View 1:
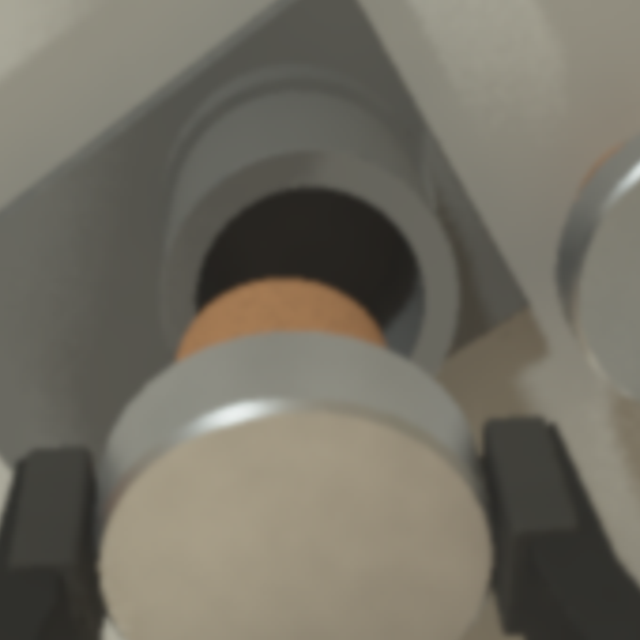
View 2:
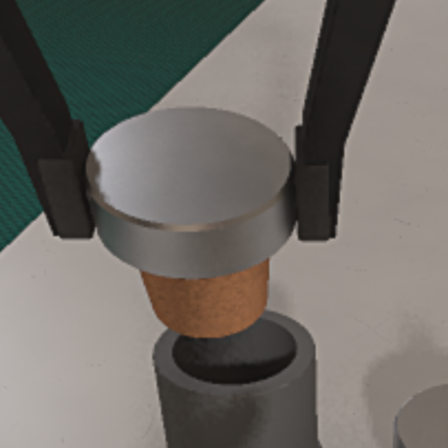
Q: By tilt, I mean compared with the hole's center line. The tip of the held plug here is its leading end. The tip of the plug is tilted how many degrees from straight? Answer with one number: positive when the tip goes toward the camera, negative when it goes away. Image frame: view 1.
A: +11°
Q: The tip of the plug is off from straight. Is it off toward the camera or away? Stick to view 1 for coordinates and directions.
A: toward
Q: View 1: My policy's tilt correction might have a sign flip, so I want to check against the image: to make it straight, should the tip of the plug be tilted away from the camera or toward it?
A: The tip should be tilted away from the camera.
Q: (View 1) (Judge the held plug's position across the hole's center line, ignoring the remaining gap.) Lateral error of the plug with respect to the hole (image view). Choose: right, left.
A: Left
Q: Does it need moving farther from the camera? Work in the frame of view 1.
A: No.
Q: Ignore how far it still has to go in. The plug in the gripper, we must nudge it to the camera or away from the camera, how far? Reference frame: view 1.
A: To the camera, 3.3 mm.
